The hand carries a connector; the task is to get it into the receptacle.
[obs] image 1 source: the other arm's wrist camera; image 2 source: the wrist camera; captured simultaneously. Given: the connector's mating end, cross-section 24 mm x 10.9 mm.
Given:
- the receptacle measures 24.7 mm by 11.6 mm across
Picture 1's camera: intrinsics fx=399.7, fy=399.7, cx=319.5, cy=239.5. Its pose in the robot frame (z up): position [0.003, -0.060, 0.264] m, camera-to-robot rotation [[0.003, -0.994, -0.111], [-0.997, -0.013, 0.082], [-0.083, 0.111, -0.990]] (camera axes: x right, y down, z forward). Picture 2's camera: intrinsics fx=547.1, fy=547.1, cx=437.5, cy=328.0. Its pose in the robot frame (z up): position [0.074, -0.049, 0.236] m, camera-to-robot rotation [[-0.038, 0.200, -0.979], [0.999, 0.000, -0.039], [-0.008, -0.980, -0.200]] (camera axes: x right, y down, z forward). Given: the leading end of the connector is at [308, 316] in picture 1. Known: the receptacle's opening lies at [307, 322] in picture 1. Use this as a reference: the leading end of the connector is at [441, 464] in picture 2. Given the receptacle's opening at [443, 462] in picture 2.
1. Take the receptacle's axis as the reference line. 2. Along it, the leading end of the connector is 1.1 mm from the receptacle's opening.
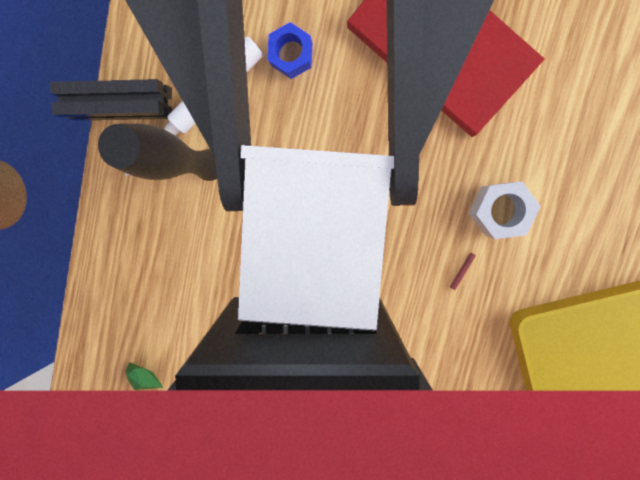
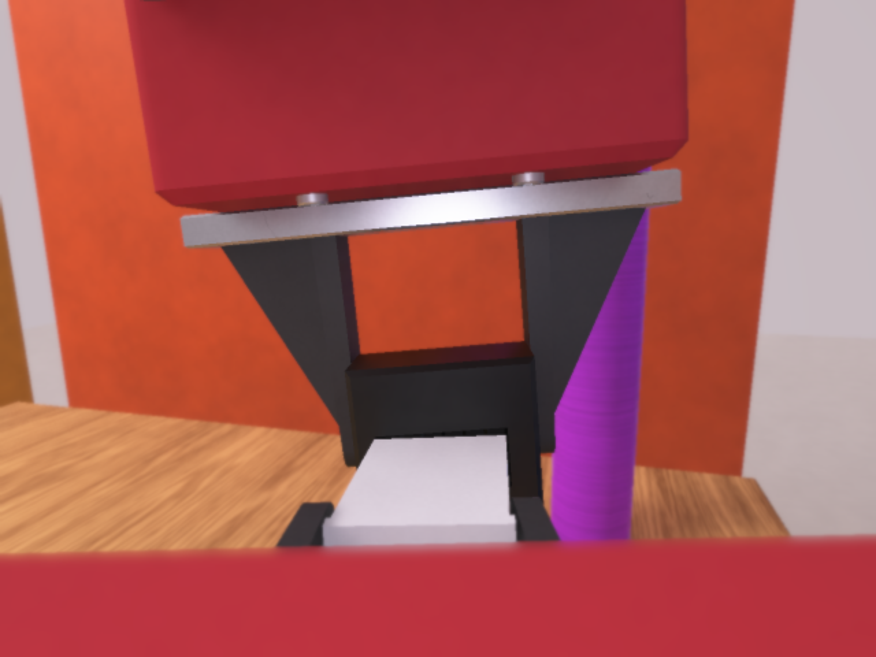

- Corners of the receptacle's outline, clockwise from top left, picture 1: [246, 312], [369, 312], [377, 333], [234, 333]
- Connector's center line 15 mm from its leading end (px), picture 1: [313, 236]
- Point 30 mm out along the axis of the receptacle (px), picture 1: [306, 158]
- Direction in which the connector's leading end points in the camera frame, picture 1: [-0.07, 0.99, 0.12]
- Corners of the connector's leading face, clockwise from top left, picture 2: [374, 438], [505, 434], [509, 490], [380, 493]
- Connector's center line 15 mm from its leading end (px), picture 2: [432, 506]
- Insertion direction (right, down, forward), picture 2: [0.04, -0.16, 0.99]
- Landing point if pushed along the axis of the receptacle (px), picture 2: [441, 462]
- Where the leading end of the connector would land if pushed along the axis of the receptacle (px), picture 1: [308, 322]
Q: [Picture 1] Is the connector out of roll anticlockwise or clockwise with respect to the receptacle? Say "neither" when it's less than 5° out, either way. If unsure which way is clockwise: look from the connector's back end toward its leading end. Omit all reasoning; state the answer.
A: neither
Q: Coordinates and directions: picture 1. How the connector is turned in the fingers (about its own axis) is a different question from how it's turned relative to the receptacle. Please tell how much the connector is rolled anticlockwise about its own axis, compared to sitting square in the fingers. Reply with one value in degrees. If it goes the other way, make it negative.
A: 3
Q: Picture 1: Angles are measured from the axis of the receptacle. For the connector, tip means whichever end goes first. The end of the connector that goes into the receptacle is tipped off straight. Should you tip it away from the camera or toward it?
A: away
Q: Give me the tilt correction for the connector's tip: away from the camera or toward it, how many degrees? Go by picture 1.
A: Away from the camera, 2°
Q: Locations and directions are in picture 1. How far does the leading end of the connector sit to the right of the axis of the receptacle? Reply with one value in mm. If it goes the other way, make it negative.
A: 0.3
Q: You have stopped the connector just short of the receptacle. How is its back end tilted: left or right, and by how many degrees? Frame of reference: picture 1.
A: Right, 4°
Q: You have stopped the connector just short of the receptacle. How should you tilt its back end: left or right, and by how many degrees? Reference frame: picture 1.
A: Left, 4°
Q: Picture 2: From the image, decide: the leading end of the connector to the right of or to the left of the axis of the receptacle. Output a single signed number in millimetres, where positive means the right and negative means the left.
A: -0.3
